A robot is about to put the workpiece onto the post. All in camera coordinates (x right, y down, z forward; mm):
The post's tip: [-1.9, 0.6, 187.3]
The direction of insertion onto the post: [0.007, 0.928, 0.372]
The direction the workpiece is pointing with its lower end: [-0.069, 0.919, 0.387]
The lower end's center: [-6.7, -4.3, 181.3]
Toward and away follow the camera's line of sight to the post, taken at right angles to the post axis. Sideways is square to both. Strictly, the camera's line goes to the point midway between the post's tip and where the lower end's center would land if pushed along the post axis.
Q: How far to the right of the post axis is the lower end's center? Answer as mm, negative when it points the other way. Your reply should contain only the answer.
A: -4.9

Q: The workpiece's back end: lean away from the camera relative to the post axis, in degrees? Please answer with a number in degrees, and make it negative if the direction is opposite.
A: -1.1

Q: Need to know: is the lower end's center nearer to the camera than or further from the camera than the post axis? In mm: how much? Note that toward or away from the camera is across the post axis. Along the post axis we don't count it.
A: 3.6 mm nearer

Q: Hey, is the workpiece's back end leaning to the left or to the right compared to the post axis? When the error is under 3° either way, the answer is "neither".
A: right
